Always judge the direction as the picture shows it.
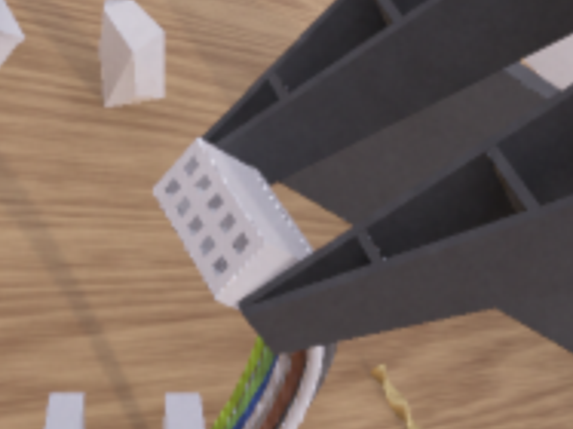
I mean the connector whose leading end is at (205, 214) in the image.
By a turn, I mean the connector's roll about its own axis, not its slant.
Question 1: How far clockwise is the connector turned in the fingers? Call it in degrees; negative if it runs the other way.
-7
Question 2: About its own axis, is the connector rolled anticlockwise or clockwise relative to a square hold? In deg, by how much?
anticlockwise, 7°
